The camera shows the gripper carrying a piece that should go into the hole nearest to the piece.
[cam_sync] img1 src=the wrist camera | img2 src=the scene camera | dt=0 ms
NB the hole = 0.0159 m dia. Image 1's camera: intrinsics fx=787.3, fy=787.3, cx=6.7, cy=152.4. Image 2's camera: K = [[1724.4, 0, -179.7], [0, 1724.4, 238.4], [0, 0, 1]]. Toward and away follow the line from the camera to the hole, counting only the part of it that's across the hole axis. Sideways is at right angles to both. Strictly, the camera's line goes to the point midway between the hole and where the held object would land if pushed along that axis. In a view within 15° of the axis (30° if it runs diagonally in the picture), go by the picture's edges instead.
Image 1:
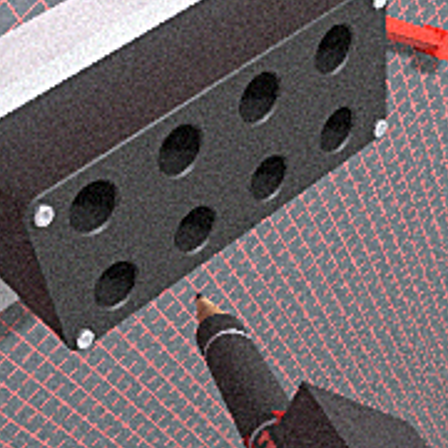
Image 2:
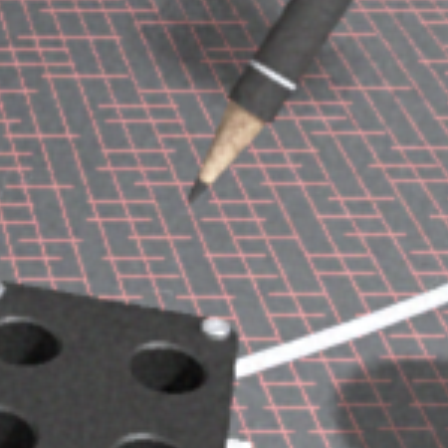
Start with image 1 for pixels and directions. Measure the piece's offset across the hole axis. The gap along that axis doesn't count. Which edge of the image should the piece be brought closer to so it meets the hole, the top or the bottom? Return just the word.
top
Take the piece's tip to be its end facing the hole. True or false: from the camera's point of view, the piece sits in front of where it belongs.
False
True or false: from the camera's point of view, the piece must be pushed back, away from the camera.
False
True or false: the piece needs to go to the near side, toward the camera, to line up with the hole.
True
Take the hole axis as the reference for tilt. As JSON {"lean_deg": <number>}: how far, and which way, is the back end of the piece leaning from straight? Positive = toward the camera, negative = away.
{"lean_deg": 32.5}
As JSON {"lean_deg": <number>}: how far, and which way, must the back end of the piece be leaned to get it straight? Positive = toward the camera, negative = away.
{"lean_deg": -32.5}
